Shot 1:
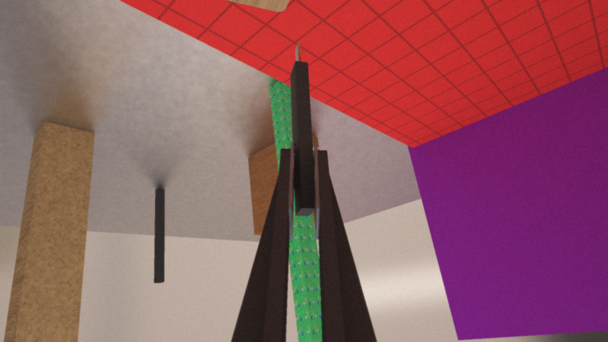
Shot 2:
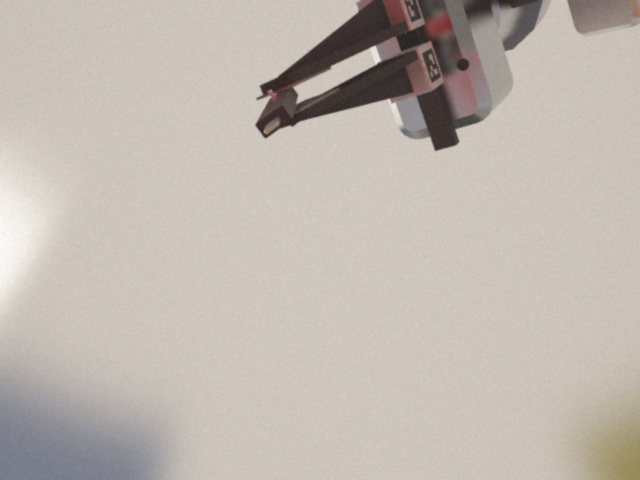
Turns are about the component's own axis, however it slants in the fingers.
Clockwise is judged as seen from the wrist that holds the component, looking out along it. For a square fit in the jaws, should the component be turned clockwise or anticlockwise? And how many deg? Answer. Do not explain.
14° anticlockwise

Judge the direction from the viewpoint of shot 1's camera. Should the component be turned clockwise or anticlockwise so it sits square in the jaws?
Anticlockwise

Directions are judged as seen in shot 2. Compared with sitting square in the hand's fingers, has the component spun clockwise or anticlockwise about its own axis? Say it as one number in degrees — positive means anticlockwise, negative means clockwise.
14
